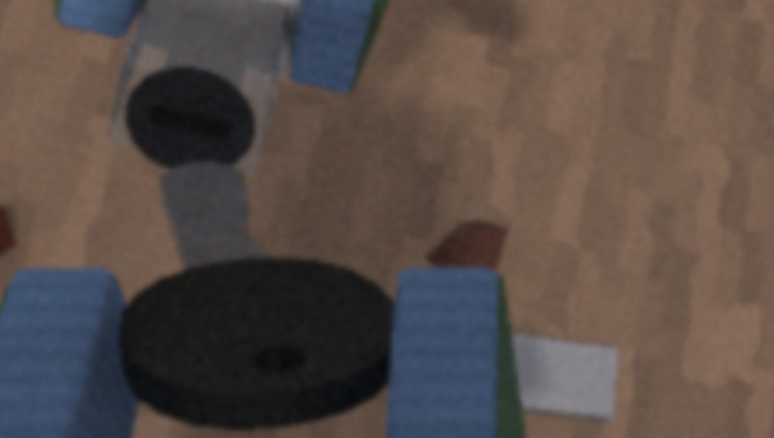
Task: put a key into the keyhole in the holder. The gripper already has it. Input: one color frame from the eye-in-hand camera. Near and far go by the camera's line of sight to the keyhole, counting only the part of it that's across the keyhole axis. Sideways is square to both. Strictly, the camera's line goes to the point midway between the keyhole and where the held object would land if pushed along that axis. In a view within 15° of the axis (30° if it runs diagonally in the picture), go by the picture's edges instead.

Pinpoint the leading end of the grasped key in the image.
(199,172)
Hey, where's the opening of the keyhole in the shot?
(190,122)
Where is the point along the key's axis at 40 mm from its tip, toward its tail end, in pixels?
(274,363)
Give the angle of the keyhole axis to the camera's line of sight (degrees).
33°
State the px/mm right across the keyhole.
8.9
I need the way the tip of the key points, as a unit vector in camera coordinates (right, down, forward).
[-0.40, -0.42, 0.82]
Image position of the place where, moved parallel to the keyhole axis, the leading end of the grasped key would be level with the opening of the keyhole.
(217,100)
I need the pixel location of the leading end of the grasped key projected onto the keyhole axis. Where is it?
(170,195)
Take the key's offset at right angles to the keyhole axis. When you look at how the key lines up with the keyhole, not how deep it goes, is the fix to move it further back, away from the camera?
Yes
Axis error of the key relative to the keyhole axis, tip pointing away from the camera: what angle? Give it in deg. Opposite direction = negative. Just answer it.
15
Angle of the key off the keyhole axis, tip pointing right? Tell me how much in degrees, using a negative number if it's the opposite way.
-13
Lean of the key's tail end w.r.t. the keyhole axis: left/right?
right
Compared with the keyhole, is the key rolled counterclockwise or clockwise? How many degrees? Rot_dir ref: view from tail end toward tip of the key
counterclockwise, 12°
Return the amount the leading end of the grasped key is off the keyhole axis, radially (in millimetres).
4.5 mm
